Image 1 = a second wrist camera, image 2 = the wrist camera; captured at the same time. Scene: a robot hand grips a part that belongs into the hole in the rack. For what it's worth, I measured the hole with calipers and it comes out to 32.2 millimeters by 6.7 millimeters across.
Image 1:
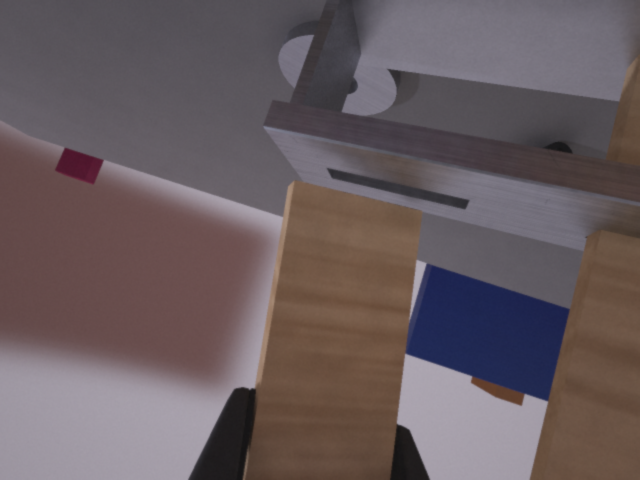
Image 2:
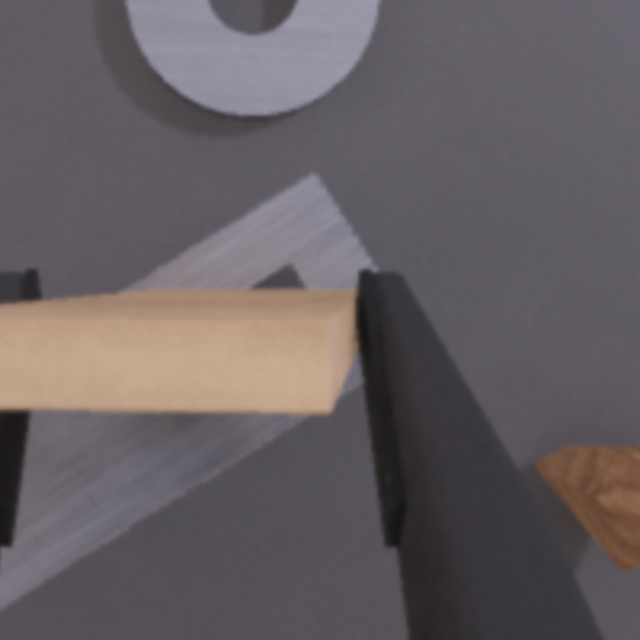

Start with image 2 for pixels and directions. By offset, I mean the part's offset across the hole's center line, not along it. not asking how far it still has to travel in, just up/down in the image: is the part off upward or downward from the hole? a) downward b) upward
b
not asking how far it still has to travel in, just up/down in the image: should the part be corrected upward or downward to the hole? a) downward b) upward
a
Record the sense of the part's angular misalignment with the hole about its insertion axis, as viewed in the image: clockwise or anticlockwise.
clockwise
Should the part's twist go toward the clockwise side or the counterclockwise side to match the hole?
counterclockwise
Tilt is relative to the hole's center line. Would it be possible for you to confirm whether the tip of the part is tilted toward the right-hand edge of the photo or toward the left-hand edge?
It is tilted toward the right-hand edge.
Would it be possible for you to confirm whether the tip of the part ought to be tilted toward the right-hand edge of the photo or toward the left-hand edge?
It ought to be tilted toward the left-hand edge.
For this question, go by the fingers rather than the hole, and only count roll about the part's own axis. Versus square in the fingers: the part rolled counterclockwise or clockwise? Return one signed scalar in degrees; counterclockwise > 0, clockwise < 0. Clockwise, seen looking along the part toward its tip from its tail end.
0
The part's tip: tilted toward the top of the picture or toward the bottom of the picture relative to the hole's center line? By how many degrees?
2° up
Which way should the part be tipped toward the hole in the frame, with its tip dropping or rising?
dropping
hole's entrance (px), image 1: (394, 188)
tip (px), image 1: (356, 198)
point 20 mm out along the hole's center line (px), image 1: (368, 271)
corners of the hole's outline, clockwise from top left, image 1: (326, 167), (469, 200), (465, 209), (332, 178)
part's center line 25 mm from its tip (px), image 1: (341, 306)
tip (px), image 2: (256, 310)
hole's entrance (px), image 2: (211, 337)
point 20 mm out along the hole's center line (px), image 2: (213, 339)
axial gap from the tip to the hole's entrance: 4.5 mm
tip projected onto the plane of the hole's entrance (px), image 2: (255, 310)
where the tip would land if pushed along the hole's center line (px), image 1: (362, 180)
